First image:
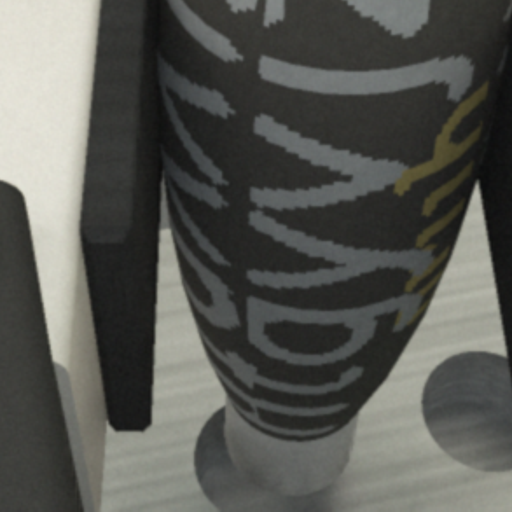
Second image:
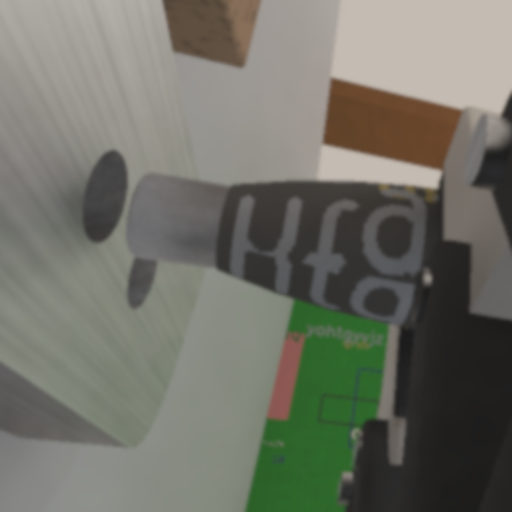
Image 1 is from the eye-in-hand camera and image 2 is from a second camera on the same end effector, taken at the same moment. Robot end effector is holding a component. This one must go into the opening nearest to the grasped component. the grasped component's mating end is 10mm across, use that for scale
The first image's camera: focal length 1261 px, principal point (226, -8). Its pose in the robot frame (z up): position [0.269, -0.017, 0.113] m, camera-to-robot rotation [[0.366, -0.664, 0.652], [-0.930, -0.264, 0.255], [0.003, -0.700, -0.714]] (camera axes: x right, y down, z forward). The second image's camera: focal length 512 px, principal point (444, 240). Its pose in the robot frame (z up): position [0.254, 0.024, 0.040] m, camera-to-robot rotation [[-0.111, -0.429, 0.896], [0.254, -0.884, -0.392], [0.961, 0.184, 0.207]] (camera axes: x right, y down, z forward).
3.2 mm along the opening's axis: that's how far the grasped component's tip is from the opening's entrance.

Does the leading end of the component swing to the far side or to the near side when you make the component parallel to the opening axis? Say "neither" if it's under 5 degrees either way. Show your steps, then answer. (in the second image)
If it were straight, the component would be seen about 71° from end-on
It's seen about 74° from end-on
Its tail end leans 74 - 71 = 3° to the far side, so its leading end points to the near side
Answer: neither
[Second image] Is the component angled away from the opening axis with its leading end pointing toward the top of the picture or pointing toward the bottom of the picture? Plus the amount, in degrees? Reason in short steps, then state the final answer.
Leading end at (142, 214)
30 mm back along its center line: (397, 253)
If it were straight, that would be at (397, 260)
The difference has a component of 6.3 px toward the top of the picture
At about 7.78 px/mm, that's 6.3 / 7.78 = 0.8 mm
Its tail end leans asin(0.8 / 30) = 2° that way, so its leading end points toward the bottom of the picture
Answer: Down, 2 degrees
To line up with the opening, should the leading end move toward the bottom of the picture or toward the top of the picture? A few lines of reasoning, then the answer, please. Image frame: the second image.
Leading end at (142, 214), opening at (107, 196)
Gap along the axis ≈ 3.2 mm
Pushed straight in, it lands at (111, 209)
Its miss has a component of 11.2 px toward the bottom of the picture
Scale that way ≈ 8.92 px/mm
Offset = 11.2 / 8.92 = 1.3 mm
Answer: Up
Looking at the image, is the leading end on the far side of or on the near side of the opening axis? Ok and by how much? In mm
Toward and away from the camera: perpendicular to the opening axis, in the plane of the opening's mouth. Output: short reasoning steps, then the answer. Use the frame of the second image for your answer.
The second image: leading end at (142, 214), opening at (107, 196)
The first image: leading end at (288, 436), opening at (259, 457)
Let g be the gap along the axis, d the offset away from the second image's camera, and s the offset downward in the second image
s ≈ 1.3 mm
In the second image it looks 3.7 mm out along the axis: 0.93 g + 0.37 d = 3.7
In the first image it looks 2.2 mm across the axis (right is positive): 0.69 d + 0.72 s = 2.2
Solving: g = 3.2 mm, d = 1.8 mm
Answer: Far side, 1.8 mm
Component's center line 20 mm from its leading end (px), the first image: (304, 288)
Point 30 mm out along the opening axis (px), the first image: (270, 248)
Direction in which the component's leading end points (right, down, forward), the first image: [-0.02, 0.73, 0.68]
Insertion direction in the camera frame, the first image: [0.00, 0.70, 0.71]
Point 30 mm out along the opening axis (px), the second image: (375, 246)
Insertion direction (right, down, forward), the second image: [-0.96, -0.18, -0.21]
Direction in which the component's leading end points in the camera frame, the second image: [-0.96, -0.16, -0.25]
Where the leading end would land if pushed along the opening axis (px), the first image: (287, 454)
